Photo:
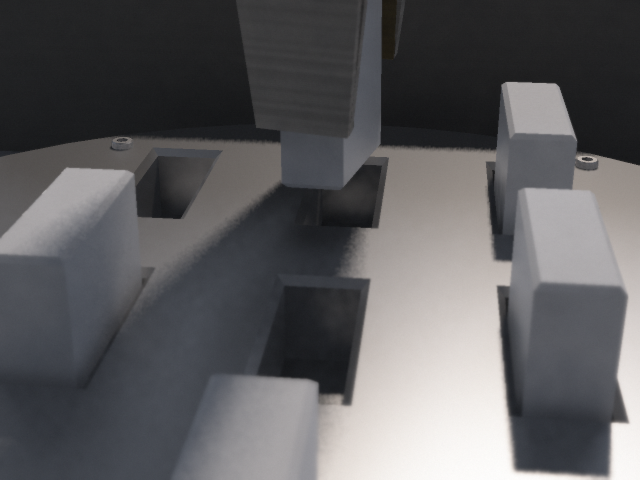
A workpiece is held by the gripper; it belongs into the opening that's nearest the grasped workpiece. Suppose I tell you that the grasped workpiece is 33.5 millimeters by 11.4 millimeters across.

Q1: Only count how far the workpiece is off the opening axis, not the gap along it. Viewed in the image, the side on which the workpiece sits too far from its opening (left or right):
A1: Left
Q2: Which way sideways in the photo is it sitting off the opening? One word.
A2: left
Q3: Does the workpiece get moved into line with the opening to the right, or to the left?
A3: right
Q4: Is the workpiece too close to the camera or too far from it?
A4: Too close
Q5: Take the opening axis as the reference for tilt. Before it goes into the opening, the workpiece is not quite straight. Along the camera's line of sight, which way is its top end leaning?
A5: Away from the camera
